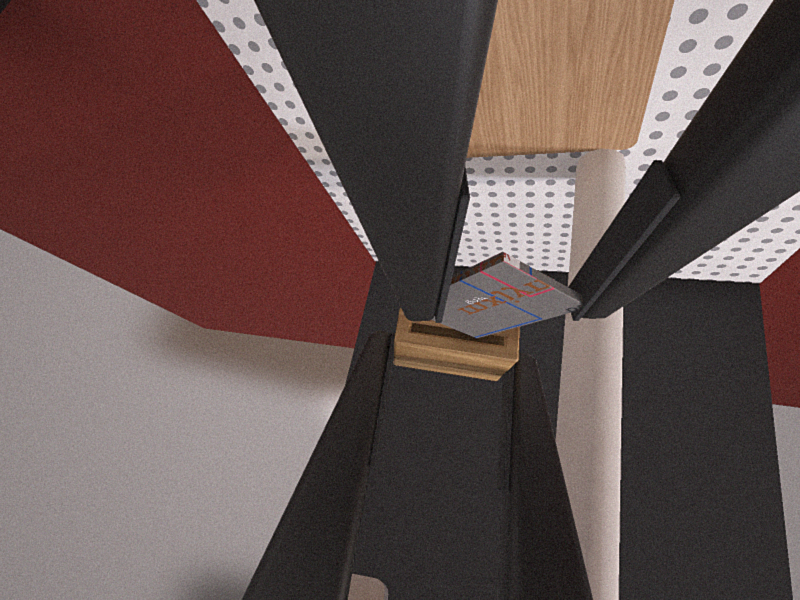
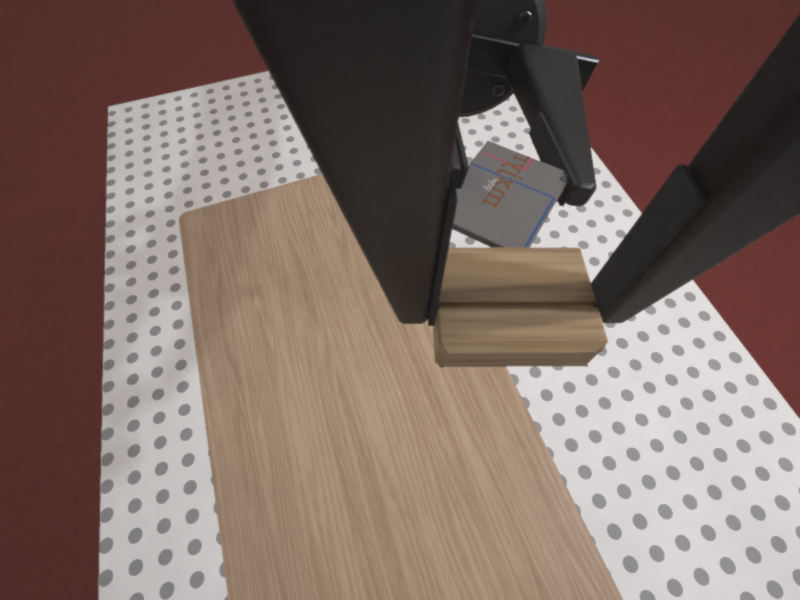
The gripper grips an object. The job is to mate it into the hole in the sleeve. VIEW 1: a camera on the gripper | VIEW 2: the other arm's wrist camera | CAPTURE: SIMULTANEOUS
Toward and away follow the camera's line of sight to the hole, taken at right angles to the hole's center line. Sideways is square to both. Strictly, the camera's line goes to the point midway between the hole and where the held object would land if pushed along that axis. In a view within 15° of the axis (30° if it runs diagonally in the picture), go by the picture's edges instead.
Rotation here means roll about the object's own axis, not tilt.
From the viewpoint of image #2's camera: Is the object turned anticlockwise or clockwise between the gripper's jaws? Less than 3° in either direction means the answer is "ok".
anticlockwise
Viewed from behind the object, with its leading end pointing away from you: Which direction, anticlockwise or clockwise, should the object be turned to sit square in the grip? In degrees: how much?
anticlockwise, 11.6°
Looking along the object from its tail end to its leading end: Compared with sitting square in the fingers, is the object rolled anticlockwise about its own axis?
no
